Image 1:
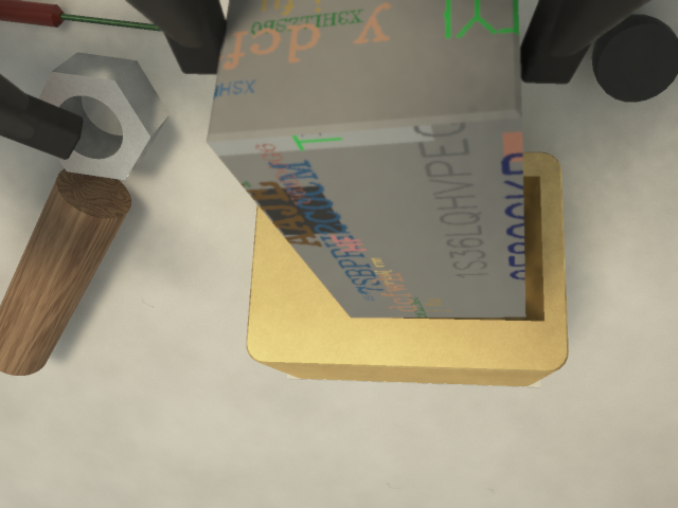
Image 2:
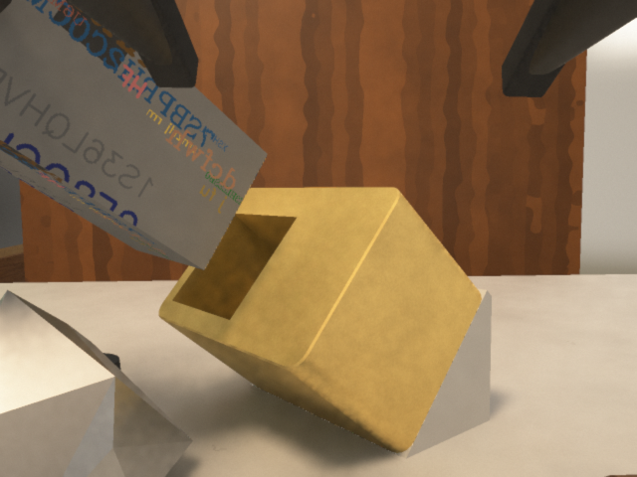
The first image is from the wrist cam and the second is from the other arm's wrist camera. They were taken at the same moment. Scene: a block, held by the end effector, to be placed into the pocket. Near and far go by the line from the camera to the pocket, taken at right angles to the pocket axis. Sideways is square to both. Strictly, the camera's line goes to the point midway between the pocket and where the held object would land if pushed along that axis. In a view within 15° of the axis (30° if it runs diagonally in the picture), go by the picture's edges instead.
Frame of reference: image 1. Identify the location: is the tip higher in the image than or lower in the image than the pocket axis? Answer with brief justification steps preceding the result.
Tip at (437, 238), pocket at (465, 246)
Gap along the axis ≈ 26.4 mm
Pushed straight in, it lands at (437, 263)
Its miss has a component of 15.8 px toward the bottom of the picture
Scale that way ≈ 3.28 px/mm
Offset = 15.8 / 3.28 = 4.8 mm
So: Lower

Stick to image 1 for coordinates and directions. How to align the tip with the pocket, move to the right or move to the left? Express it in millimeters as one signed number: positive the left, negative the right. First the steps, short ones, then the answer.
Tip at (437, 238), pocket at (465, 246)
Gap along the axis ≈ 26.4 mm
Pushed straight in, it lands at (437, 263)
Its miss has a component of 28.5 px to the left
Scale that way ≈ 3.44 px/mm
Offset = 28.5 / 3.44 = 8.3 mm
So: -8.3

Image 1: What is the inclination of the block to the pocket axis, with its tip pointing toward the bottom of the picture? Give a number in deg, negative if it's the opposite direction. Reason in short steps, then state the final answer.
Tip at (437, 238)
50 mm back along its center line: (405, 137)
If it were straight, that would be at (434, 165)
The difference has a component of 31.4 px toward the top of the picture
At about 4.88 px/mm, that's 31.4 / 4.88 = 6.4 mm
Its rear end leans asin(6.4 / 50) = 7° that way, so its tip points toward the bottom of the picture
So: 7

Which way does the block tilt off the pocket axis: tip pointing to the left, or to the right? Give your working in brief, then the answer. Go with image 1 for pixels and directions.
Tip at (437, 238)
50 mm back along its center line: (405, 137)
If it were straight, that would be at (434, 165)
The difference has a component of 28.4 px to the left
At about 5.3 px/mm, that's 28.4 / 5.3 = 5.4 mm
Its rear end leans asin(5.4 / 50) = 6° that way, so its tip points to the right
So: Right
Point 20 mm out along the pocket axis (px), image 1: (468, 226)
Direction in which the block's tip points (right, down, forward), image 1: [0.25, 0.37, 0.90]
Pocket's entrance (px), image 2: (231, 260)
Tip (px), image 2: (200, 205)
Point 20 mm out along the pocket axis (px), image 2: (194, 227)
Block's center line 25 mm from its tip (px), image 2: (143, 163)
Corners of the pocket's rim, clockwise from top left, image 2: (233, 213), (297, 217), (229, 320), (172, 300)
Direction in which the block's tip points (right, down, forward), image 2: [0.57, 0.49, 0.66]
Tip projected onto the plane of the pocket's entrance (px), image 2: (251, 251)

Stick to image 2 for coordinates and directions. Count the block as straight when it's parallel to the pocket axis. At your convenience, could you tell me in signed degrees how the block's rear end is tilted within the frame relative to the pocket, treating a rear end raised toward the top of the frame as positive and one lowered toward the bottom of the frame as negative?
-5°

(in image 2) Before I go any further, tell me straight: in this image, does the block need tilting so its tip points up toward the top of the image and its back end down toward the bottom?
No

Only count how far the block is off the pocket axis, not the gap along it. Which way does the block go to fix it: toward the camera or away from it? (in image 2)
Away from the camera, 6.3 mm.

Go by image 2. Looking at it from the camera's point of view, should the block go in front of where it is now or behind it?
behind
